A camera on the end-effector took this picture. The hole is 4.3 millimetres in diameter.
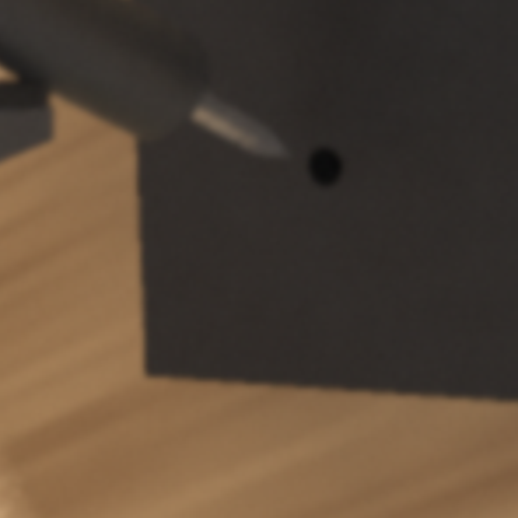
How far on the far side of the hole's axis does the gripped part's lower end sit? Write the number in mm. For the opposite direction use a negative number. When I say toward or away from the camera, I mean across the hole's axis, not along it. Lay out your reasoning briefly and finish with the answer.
Tip at [288, 156], hole at [324, 166]
Gap along the axis ≈ 2.9 mm
Pushed straight in, it lands at [302, 153]
Its miss has a component of 19.2 px away from the camera
Scale that way ≈ 8.04 px/mm
Offset = 19.2 / 8.04 = 2.4 mm
So: +2.4
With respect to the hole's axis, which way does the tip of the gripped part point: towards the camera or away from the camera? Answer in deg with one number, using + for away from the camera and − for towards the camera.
-9
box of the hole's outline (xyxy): [307, 147, 342, 186]
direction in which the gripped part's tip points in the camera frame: [0.55, 0.44, 0.71]
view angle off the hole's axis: 30°
